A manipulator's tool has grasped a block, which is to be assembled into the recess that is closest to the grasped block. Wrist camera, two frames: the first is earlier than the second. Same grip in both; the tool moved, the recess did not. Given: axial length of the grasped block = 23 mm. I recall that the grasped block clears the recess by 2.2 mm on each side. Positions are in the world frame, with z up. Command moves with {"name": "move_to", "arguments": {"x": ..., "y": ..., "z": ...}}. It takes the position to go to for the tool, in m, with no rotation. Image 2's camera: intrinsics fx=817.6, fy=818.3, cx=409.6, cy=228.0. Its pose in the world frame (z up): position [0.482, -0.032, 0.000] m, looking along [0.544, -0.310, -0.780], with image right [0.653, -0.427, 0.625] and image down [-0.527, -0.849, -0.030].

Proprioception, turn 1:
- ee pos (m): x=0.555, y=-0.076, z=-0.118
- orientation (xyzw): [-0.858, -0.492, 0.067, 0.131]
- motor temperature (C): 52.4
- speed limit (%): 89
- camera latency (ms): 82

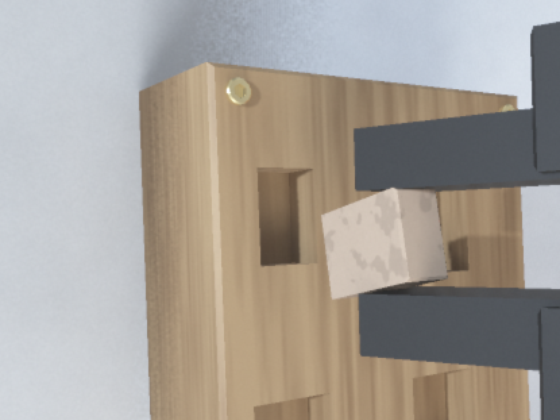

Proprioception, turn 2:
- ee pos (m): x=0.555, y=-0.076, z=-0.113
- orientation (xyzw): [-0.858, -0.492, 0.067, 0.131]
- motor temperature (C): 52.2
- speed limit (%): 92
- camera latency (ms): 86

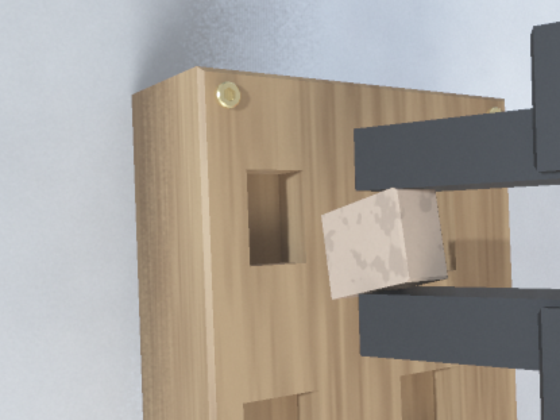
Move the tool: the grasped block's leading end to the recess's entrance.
{"name": "move_to", "arguments": {"x": 0.559, "y": -0.069, "z": -0.138}}
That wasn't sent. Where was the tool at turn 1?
x=0.555, y=-0.076, z=-0.118
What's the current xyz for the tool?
x=0.555, y=-0.076, z=-0.113
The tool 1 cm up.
{"name": "move_to", "arguments": {"x": 0.555, "y": -0.076, "z": -0.103}}
